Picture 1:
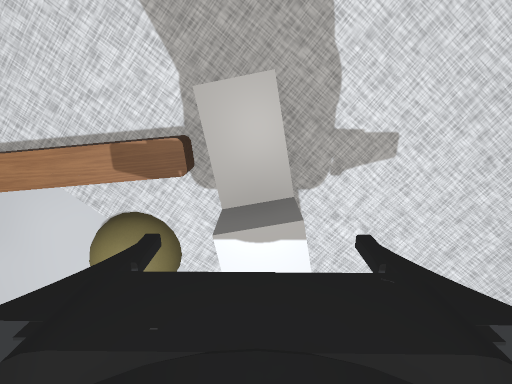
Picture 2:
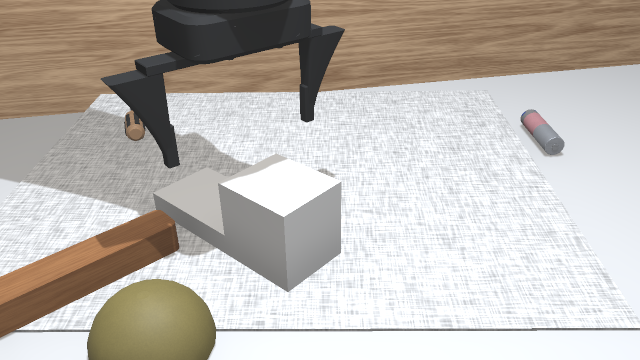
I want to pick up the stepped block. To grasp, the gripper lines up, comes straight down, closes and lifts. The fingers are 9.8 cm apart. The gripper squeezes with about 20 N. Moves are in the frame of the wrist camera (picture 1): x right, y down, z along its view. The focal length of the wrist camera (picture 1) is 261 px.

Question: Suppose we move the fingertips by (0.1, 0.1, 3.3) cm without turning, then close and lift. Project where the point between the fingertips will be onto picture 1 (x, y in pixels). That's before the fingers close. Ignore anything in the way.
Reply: (259, 231)

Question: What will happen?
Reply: It's held firmly, and lifts cleanly.

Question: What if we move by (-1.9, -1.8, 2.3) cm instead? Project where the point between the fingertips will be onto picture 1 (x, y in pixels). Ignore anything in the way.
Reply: (225, 202)
